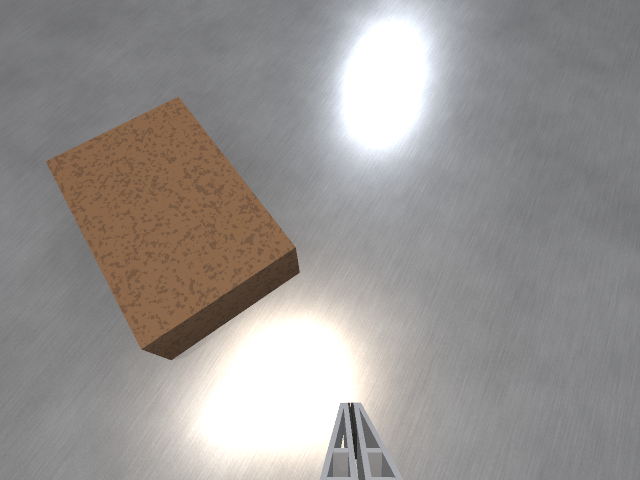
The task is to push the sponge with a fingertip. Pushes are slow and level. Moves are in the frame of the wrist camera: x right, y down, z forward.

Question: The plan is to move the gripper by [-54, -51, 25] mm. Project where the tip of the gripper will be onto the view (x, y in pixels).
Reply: [223, 271]

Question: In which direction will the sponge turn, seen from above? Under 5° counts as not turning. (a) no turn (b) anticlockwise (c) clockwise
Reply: a
